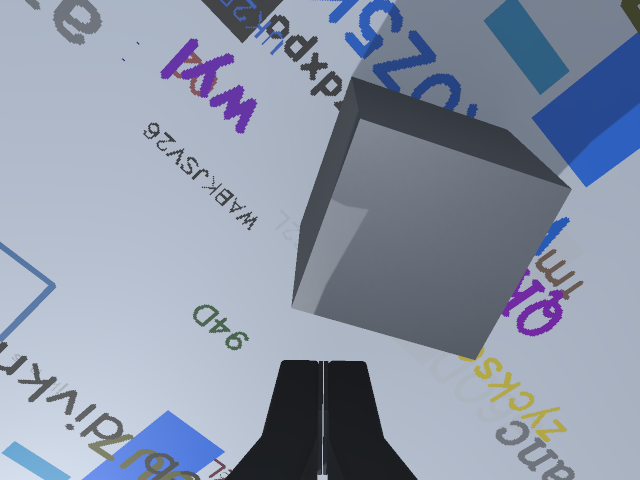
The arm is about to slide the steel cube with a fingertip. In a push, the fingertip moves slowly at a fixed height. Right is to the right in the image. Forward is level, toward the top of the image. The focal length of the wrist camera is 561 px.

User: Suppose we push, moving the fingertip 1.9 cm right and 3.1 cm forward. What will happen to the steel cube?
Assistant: It slides, and turns counterclockwise by about 20° (seen from above).

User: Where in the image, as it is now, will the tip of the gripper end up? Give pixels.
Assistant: [419, 270]

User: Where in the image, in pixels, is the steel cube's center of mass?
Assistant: [409, 210]

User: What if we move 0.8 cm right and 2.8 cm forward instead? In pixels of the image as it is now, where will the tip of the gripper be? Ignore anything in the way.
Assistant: [360, 284]
